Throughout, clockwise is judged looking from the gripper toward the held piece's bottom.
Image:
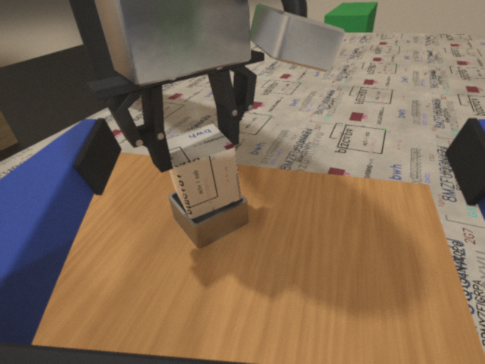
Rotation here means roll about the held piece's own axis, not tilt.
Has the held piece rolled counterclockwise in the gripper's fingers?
No
